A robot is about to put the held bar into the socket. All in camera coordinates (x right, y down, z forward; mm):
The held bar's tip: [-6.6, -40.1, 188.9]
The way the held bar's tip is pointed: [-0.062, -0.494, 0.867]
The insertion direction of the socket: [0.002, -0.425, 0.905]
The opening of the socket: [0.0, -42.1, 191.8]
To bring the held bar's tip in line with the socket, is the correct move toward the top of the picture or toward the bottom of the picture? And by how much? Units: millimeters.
up, 0.5 mm
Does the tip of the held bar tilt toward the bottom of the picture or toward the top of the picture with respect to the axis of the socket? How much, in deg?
up, 4.5 degrees
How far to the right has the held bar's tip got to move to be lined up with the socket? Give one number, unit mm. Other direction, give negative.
6.5
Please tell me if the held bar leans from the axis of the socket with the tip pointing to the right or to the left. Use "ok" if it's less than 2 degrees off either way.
left
